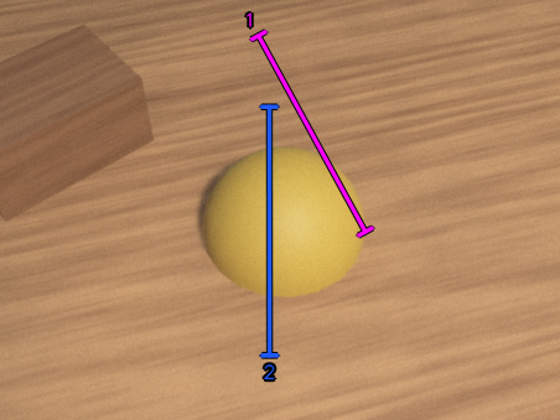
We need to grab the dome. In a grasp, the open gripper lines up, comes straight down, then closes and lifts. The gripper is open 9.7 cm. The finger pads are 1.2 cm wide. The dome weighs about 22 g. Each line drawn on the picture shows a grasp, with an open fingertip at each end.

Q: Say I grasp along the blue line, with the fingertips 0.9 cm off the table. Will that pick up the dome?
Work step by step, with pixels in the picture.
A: Open fingertips: (269, 106) and (269, 355)
Way in: clear.
The fingers overlap it by 1.7 cm from their tips.
Width at the pads: 4.8 cm
Once gripped, the pads press on it about 20° from head-on.
Weight: about 22 g
Center of mass: (284, 208), 0.4 cm horizontally from the middle of where it's gripped
The pads can hold that.
Answer: Yes.
